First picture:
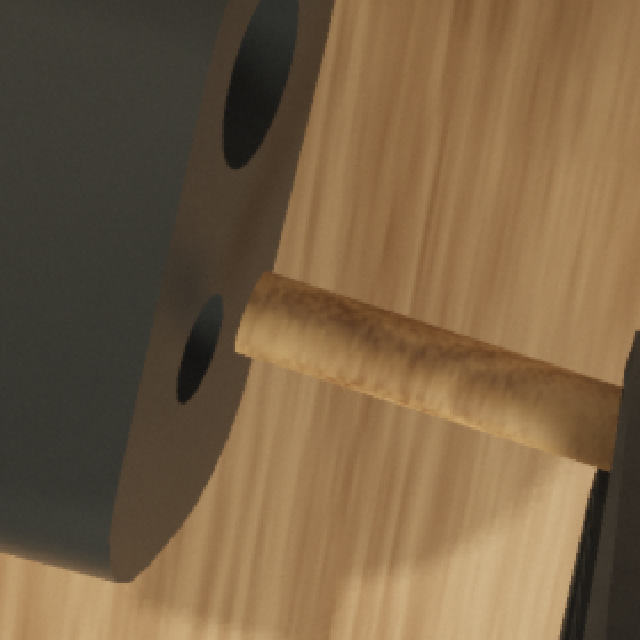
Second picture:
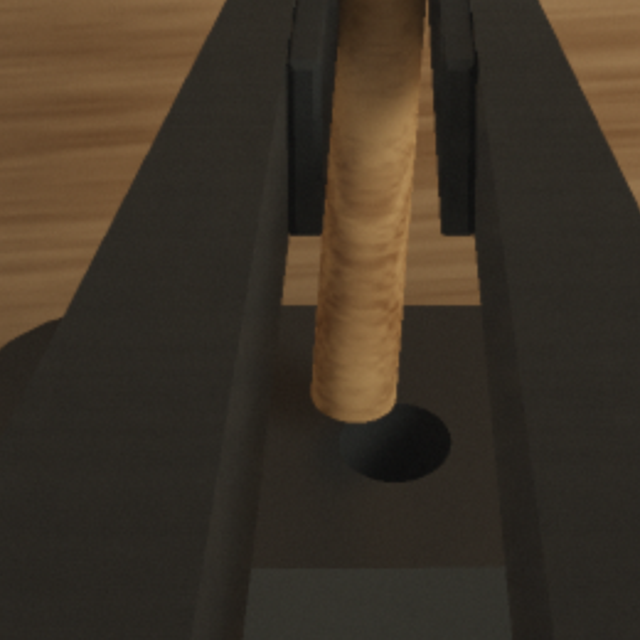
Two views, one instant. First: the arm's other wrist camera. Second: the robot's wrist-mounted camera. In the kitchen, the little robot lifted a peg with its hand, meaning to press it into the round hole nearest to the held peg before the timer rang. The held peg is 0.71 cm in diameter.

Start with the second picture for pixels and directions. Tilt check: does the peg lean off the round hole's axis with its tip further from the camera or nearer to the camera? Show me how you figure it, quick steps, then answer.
If it were straight, the peg would be seen about 52° from end-on
It's seen about 55° from end-on
Its rear end leans 55 - 52 = 3° further from the camera, so its tip points nearer to the camera
Answer: nearer
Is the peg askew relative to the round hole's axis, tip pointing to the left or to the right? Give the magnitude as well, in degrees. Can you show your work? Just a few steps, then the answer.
Tip at [353, 394]
30 mm back along its center line: [377, 59]
If it were straight, that would be at [351, 66]
The difference has a component of 25.9 px to the right
At about 12.48 px/mm, that's 25.9 / 12.48 = 2.1 mm
Its rear end leans asin(2.1 / 30) = 4° that way, so its tip points to the left
Answer: 4 deg left
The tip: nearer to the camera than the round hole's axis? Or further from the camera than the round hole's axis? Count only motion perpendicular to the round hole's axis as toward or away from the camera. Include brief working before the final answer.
The second picture: tip at [353, 394], round hole at [395, 441]
The first picture: tip at [252, 311], round hole at [200, 348]
Let g be the gap along the axis, d the offset away from the second picture's camera, and s the offset to the right in the second picture
s ≈ -3.5 mm
In the second picture it looks 3.5 mm out along the axis: 0.77 g + 0.63 d + 0.01 s = 3.5
In the first picture it looks 2.9 mm out along the axis: 0.97 g + 0.23 d + 0.1 s = 2.9
Solving: g = 2.8 mm, d = 2.1 mm
Answer: further
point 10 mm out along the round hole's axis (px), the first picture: [319, 380]
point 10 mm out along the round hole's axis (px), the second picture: [395, 335]
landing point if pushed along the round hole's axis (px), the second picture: [353, 424]
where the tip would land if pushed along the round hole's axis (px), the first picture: [218, 302]
